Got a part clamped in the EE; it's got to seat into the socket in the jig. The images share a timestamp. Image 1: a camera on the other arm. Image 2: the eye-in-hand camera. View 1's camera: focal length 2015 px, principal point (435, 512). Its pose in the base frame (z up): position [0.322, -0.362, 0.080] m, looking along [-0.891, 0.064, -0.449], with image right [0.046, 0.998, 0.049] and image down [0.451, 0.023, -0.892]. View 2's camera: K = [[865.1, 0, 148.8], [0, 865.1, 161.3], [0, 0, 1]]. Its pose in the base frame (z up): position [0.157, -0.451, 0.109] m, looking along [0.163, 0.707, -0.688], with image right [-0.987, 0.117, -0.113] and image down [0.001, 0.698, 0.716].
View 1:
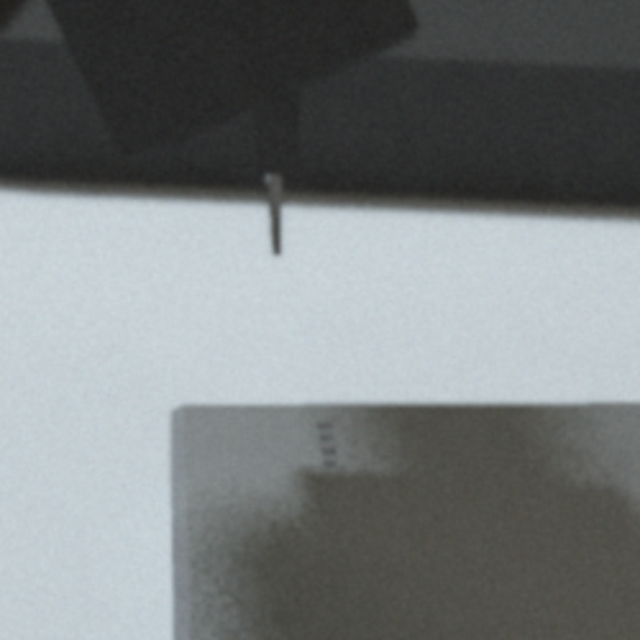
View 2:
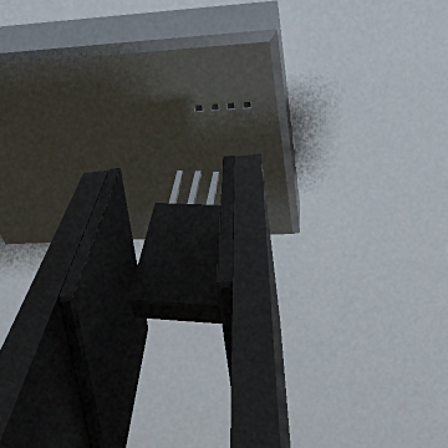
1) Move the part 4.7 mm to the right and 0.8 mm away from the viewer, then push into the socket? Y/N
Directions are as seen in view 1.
No. Swing the part's tail end 5° away from the viewer, pivoting on its leading end. Then make that move, and push it straight in.
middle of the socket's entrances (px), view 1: (328, 444)
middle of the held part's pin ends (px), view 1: (275, 233)
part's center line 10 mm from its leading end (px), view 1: (273, 114)
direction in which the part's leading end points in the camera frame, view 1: [-0.03, 0.85, 0.53]
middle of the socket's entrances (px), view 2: (222, 107)
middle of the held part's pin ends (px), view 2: (207, 173)
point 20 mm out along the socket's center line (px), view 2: (214, 203)
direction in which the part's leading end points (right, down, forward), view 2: [0.21, -0.70, 0.69]
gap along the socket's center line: 18.7 mm
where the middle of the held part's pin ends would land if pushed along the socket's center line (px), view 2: (215, 84)
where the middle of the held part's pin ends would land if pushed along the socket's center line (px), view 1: (272, 446)
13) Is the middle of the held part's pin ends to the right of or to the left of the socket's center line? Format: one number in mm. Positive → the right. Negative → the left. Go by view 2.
-1.4
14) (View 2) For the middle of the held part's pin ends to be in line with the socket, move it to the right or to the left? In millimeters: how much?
1.4 mm right
